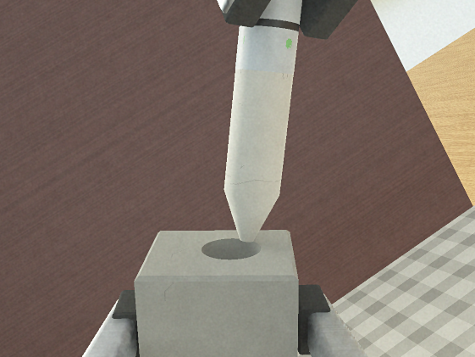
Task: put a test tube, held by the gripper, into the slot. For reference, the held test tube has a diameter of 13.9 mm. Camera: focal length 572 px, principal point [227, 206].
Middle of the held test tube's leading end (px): [246, 240]
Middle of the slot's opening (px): [231, 248]
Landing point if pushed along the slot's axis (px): [246, 241]
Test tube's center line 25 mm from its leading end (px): [257, 141]
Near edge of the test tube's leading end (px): [246, 242]
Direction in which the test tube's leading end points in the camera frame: [-0.10, 0.97, 0.21]

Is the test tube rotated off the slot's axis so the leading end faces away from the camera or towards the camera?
Towards
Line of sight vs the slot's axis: 69°
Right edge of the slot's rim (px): [261, 248]

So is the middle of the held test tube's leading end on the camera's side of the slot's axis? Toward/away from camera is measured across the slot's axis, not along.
No

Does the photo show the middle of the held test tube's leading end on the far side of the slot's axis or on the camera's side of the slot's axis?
Far side
